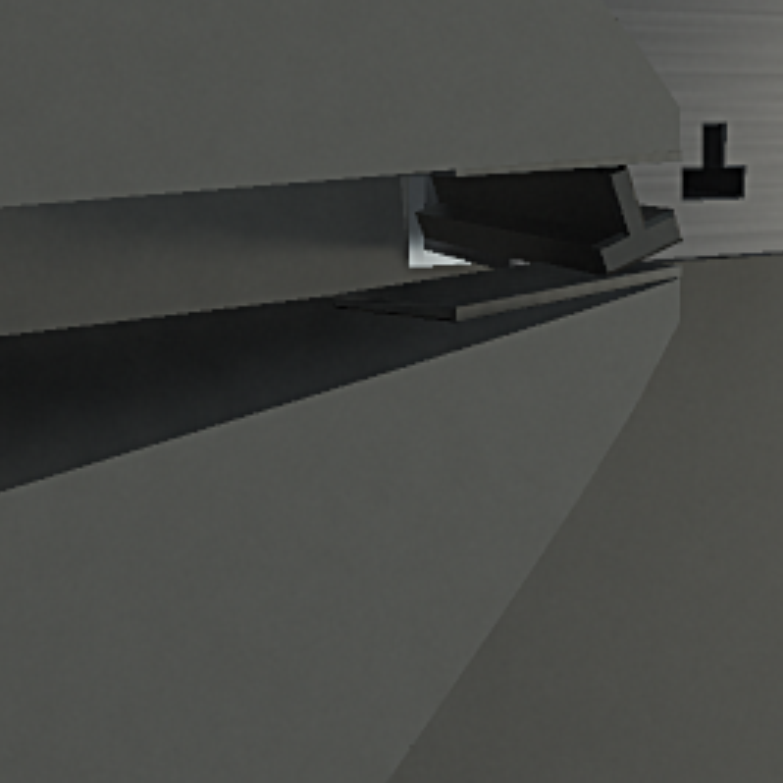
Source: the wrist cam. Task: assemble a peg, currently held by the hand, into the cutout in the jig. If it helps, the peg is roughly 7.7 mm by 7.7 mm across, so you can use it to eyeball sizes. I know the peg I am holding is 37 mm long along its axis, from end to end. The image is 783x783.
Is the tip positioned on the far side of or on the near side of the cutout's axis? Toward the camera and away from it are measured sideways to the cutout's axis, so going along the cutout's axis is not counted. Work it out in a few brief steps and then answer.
Tip at [443, 187], cutout at [713, 161]
Gap along the axis ≈ 0.6 mm
Pushed straight in, it lands at [441, 187]
Its miss has a component of 266.9 px to the near side
Scale that way ≈ 8.06 px/mm
Offset = 266.9 / 8.06 = 33.1 mm
Final answer: near side
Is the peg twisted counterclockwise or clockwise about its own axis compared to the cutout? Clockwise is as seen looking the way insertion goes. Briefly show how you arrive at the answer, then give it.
Across its tip, its midline runs from [433, 155] to [454, 219]
Matched to the cutout, that would run from [443, 153] to [443, 221]
So it's rolled about 20° counterclockwise
Final answer: counterclockwise
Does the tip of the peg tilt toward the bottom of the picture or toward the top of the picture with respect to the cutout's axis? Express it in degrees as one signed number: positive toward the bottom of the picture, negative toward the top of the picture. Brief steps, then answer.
Tip at [443, 187]
30 mm back along its center line: [585, 207]
If it were straight, that would be at [596, 212]
The difference has a component of 3.9 px toward the top of the picture
At about 12.29 px/mm, that's 3.9 / 12.29 = 0.3 mm
Its rear end leans asin(0.3 / 30) = 1° that way, so its tip points toward the bottom of the picture
Final answer: +1
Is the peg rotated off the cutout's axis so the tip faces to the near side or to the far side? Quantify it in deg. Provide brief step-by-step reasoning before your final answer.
Tip at [443, 187]
30 mm back along its center line: [585, 207]
If it were straight, that would be at [596, 212]
The difference has a component of 11.8 px to the near side
At about 10.51 px/mm, that's 11.8 / 10.51 = 1.1 mm
Its rear end leans asin(1.1 / 30) = 2° that way, so its tip points to the far side
Final answer: 2 degrees to the far side
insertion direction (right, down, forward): [-0.49, -0.02, 0.87]
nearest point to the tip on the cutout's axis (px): [717, 161]
